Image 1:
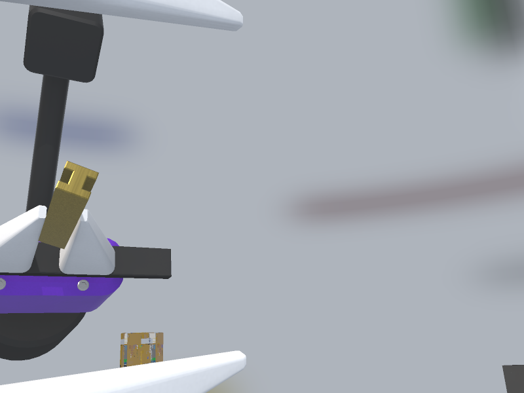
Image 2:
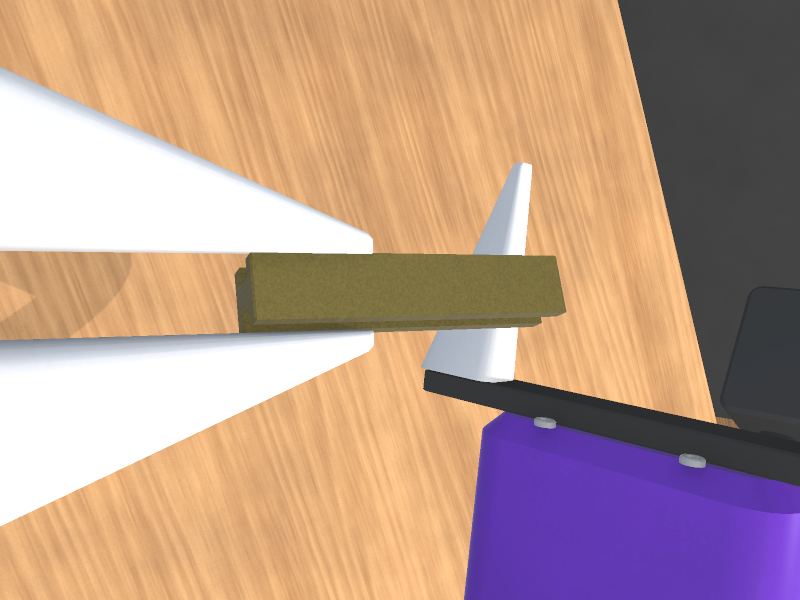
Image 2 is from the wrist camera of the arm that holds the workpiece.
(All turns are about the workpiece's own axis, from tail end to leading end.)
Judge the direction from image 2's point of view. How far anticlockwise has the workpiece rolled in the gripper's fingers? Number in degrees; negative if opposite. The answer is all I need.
+16
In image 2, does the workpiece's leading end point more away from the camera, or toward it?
away
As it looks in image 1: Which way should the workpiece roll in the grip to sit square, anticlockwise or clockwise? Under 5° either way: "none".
anticlockwise
